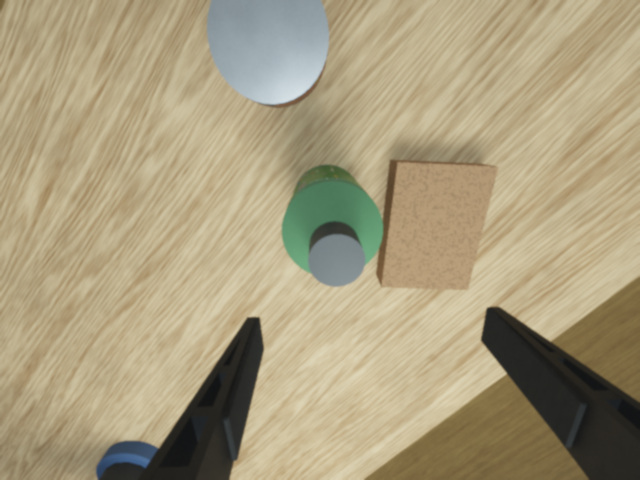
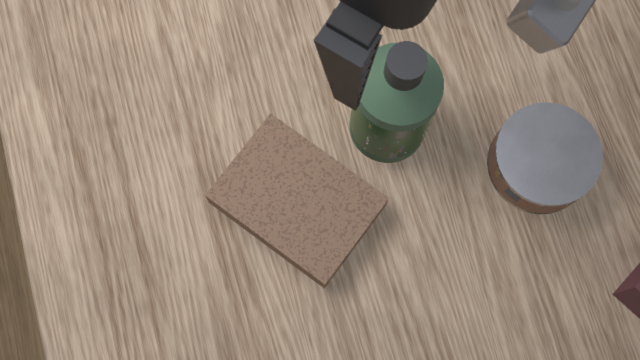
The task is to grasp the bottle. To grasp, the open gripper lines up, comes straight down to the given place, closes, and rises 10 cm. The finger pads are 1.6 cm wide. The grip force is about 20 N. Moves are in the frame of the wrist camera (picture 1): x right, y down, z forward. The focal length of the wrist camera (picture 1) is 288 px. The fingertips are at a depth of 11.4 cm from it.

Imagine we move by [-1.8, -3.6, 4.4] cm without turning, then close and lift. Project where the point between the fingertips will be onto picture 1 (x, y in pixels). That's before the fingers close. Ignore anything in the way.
[324, 237]

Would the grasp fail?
No

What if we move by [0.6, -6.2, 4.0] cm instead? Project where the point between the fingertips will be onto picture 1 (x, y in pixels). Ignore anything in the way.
[370, 189]

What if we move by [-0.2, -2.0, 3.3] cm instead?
[357, 269]
